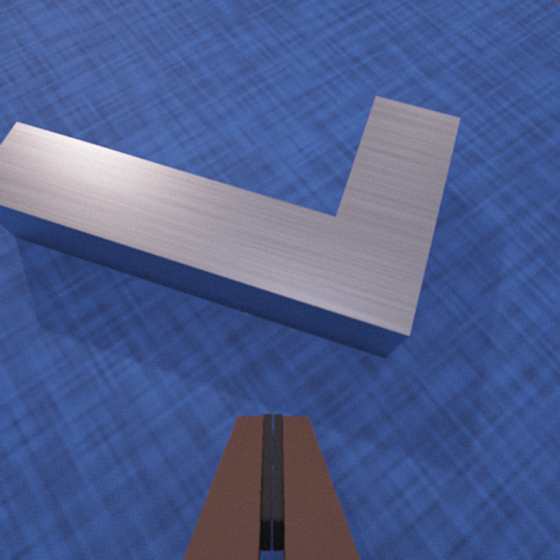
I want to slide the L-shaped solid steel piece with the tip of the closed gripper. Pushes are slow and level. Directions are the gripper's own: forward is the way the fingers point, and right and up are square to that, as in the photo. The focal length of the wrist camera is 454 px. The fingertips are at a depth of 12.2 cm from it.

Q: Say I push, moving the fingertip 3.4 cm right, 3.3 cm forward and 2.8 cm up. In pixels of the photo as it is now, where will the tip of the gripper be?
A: (384, 278)

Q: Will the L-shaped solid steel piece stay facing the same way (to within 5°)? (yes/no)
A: no
